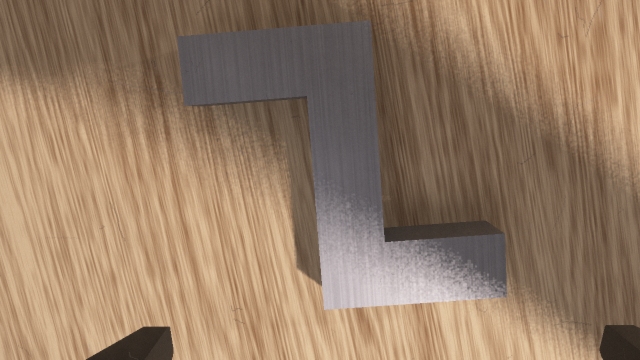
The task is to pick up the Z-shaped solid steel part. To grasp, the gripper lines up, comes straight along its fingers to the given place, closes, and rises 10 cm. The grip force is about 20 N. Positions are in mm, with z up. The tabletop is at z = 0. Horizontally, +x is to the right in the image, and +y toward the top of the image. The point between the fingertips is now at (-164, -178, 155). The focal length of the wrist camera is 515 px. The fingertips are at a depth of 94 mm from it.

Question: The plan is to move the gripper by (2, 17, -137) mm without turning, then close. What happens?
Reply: It's held firmly, and lifts cleanly.
